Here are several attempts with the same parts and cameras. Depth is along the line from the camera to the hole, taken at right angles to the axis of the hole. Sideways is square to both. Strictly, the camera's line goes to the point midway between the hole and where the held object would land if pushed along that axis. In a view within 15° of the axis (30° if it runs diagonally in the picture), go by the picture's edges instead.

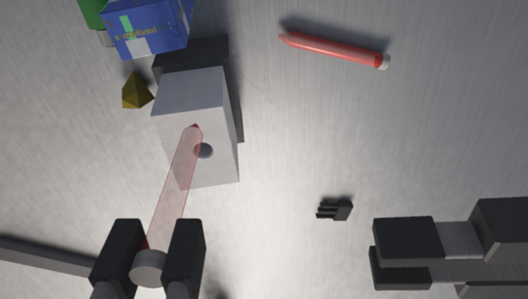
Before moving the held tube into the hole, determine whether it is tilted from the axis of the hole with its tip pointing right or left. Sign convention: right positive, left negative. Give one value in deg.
+6.3
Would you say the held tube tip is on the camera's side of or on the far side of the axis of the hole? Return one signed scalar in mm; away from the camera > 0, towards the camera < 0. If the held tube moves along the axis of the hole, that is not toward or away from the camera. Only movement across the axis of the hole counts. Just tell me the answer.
-22.6
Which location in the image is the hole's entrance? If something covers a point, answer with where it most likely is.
x=203, y=150

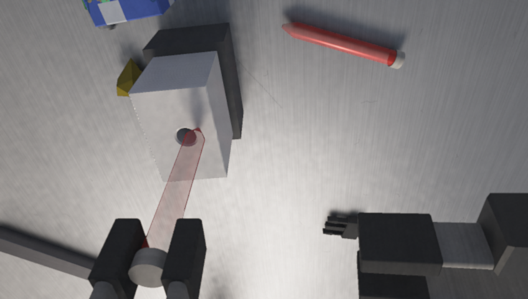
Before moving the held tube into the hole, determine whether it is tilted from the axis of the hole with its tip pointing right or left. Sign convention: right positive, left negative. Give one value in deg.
+1.4
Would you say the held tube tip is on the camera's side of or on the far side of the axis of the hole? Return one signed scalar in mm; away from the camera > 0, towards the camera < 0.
-7.2
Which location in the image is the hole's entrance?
x=186, y=137

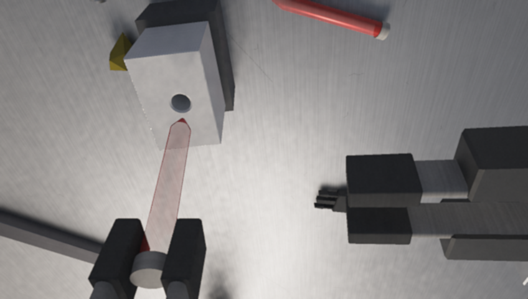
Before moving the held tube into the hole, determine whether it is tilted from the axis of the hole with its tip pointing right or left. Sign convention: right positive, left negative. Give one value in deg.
-2.7
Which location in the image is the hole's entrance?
x=180, y=103

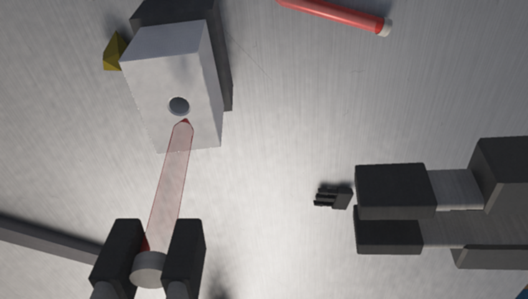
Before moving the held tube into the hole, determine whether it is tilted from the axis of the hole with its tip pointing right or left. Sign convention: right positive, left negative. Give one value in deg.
0.0
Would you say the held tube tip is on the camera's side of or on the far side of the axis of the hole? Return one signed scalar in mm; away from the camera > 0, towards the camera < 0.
+0.4
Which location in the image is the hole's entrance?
x=179, y=106

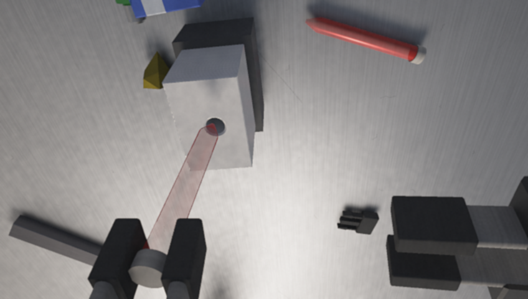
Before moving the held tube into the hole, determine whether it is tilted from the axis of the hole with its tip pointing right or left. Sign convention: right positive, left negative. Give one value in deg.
+4.8
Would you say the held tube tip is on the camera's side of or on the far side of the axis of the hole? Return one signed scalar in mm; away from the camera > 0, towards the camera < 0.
-6.4
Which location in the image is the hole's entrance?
x=215, y=126
